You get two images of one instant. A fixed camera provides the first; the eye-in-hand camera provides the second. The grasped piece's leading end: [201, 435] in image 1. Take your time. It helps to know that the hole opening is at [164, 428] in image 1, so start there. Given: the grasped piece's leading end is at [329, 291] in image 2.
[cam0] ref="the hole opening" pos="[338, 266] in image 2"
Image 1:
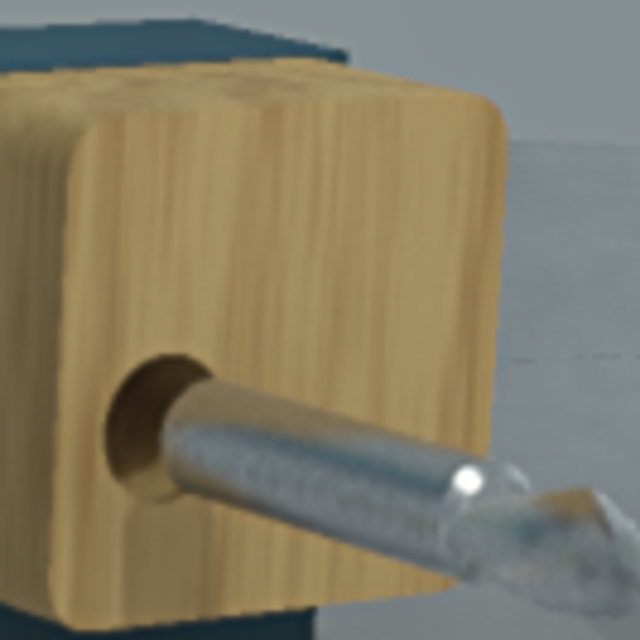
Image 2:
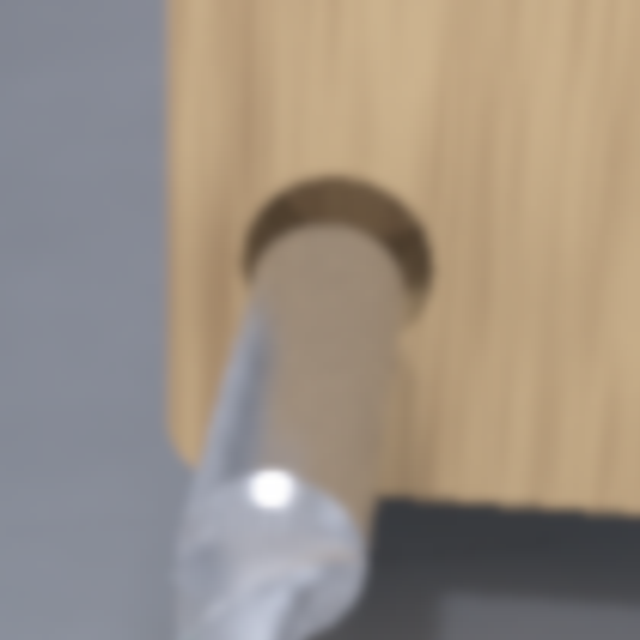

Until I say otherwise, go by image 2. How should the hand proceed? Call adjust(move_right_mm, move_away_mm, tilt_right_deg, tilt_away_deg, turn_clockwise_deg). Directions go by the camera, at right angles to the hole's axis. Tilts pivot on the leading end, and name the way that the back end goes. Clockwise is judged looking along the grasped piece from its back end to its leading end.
adjust(0.2, 0.4, 0, 0, 0)
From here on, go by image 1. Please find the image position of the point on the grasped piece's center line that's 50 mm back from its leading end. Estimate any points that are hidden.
[530, 536]
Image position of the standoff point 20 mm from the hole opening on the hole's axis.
[288, 466]
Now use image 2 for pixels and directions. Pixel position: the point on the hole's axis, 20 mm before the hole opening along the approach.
[315, 370]
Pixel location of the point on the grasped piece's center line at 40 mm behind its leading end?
[277, 531]
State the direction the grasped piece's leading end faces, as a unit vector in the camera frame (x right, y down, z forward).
[0.00, -0.49, 0.87]
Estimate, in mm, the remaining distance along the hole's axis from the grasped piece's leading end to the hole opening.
6.2 mm
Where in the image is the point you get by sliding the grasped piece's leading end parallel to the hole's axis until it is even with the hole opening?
[336, 260]
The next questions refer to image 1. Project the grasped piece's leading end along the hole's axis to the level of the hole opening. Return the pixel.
[163, 423]
